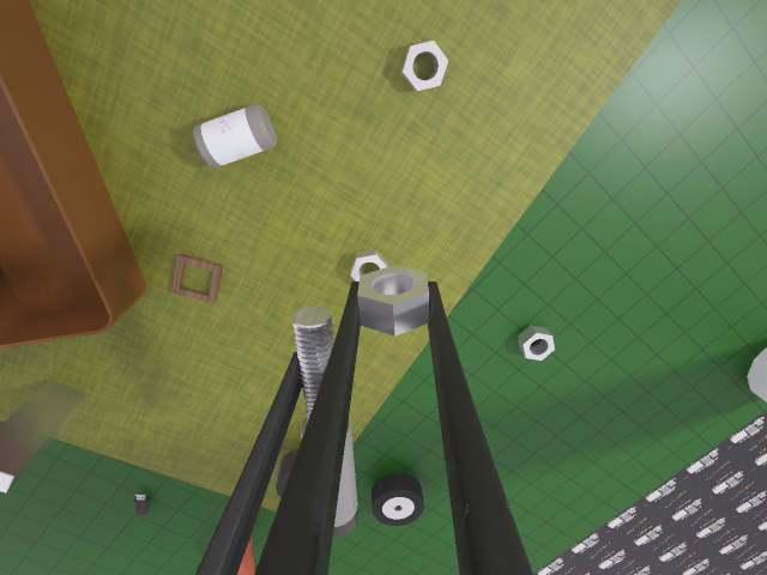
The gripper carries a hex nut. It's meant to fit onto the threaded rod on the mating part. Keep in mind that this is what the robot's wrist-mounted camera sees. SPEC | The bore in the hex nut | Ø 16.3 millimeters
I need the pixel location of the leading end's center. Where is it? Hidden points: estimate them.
(394, 313)
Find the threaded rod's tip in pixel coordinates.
(312, 315)
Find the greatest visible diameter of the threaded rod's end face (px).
37 px
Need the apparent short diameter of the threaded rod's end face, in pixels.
19 px
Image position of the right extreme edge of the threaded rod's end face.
(330, 314)
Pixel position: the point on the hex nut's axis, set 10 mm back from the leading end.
(393, 291)
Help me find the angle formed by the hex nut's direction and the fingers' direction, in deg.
87°
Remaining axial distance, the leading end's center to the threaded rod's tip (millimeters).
0.9 mm
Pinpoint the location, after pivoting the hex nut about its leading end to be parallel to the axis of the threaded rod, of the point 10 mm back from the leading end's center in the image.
(394, 291)
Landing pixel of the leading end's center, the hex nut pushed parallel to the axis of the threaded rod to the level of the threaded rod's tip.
(394, 315)
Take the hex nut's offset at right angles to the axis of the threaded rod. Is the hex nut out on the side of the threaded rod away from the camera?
No
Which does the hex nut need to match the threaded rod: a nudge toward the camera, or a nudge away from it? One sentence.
It needs a nudge away from the camera.
